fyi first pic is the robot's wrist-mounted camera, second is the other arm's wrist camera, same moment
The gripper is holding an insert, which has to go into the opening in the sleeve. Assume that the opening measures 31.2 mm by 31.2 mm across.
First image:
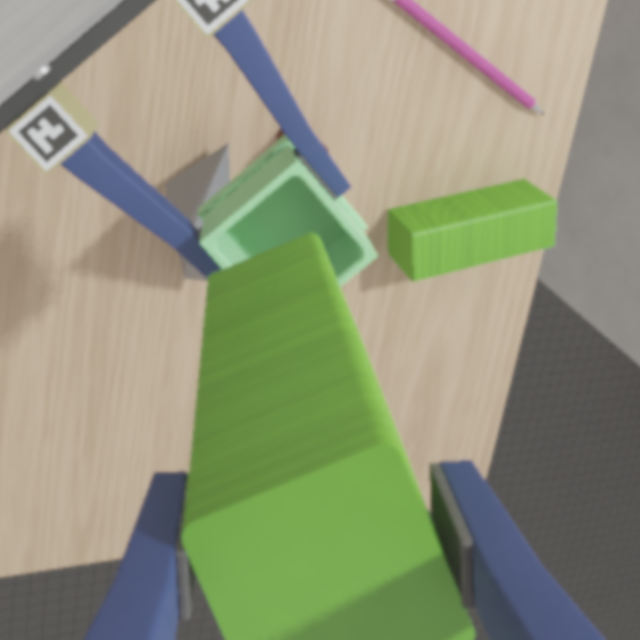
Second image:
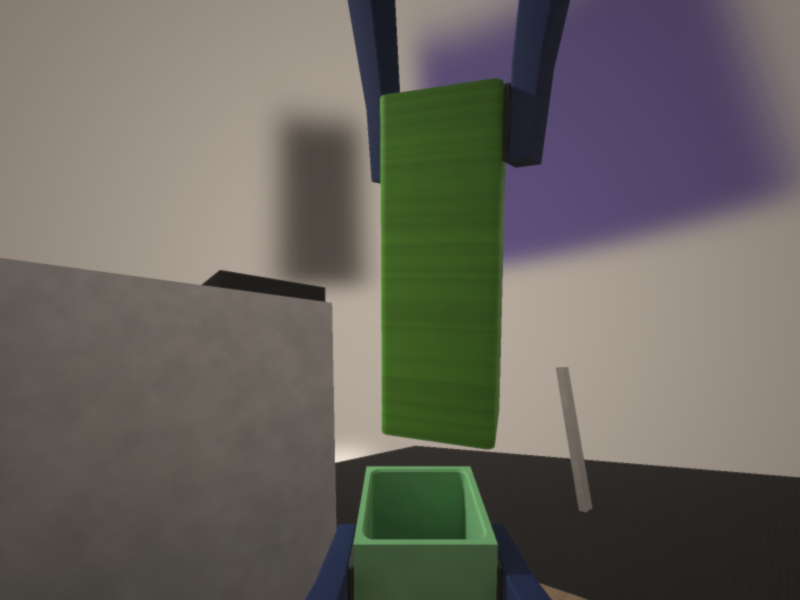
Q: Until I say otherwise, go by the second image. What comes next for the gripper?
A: Twist the insert 17.6 degrees counterclockwise, as seen from its back end. Move the insert 7 mm left and 4 mm toward the camera. Then guide it straight in.

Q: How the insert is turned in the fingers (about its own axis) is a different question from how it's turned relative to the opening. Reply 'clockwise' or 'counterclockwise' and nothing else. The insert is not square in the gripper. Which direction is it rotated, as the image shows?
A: counterclockwise

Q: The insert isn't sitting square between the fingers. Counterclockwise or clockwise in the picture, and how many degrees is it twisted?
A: Counterclockwise, 20.2°
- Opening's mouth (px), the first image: (289, 249)
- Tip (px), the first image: (283, 307)
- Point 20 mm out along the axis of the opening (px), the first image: (295, 275)
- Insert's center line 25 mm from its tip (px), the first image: (291, 355)
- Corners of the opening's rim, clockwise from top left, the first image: (211, 243), (295, 172), (366, 255), (282, 324)
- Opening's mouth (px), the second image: (421, 499)
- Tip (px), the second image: (444, 418)
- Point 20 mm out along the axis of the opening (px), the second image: (421, 434)
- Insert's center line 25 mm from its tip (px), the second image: (445, 337)
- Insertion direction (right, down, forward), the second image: [0.00, 1.00, 0.09]
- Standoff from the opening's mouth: 23 mm
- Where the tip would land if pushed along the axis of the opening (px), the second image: (444, 492)
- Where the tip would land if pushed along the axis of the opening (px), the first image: (277, 274)
